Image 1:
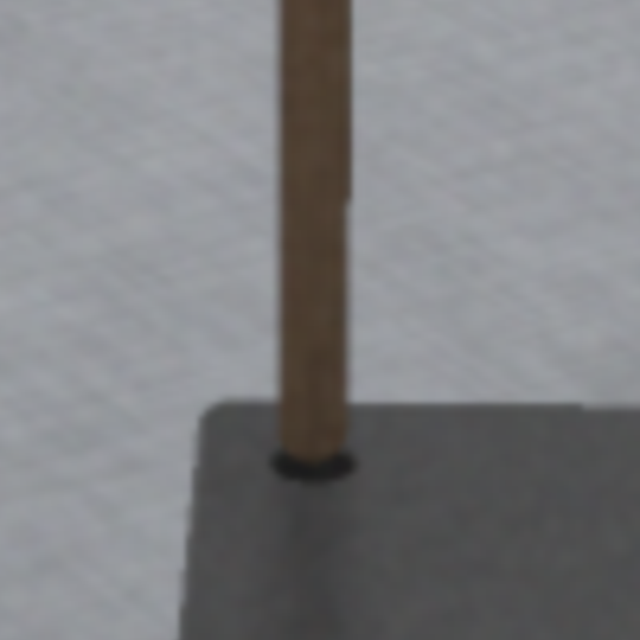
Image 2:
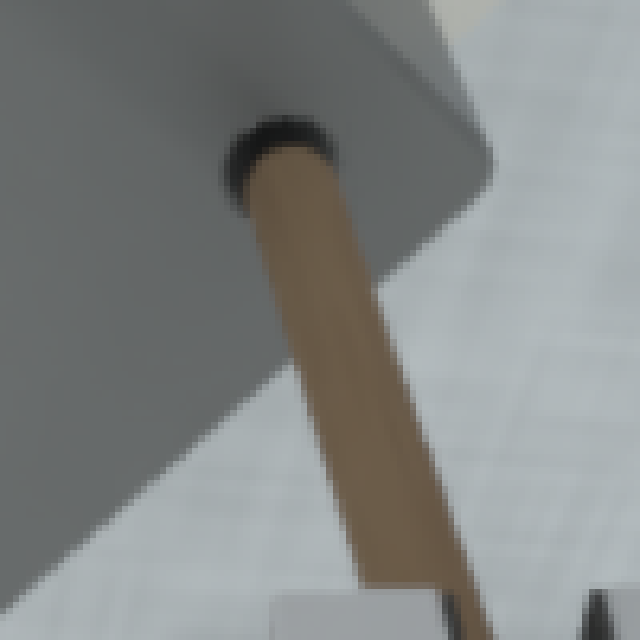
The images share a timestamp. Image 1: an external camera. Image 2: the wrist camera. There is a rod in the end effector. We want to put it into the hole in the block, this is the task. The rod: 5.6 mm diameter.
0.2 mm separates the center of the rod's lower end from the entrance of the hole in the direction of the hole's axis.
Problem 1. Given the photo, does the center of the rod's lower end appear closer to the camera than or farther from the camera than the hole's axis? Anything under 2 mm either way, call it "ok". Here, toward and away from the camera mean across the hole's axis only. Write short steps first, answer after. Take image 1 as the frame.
Image 1: tip at (312, 458), hole at (313, 461)
Image 2: tip at (284, 171), hole at (280, 170)
Let g be the gap along the axis, d the offset away from image 1's camera, and s the offset to the right in image 1
s ≈ -0.1 mm
In image 1 it looks 0.2 mm out along the axis: 0.89 g + 0.46 d = 0.2
In image 2 it looks 0.2 mm out along the axis: 0.54 g + 0.75 d + 0.38 s = 0.2
Solving: g = 0.1 mm, d = 0.2 mm
So: ok
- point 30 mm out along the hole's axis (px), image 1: (317, 113)
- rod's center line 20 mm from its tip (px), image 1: (314, 229)
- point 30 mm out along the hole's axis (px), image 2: (379, 478)
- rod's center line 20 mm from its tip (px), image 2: (347, 367)
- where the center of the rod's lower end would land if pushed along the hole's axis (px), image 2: (284, 170)
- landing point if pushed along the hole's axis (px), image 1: (312, 460)
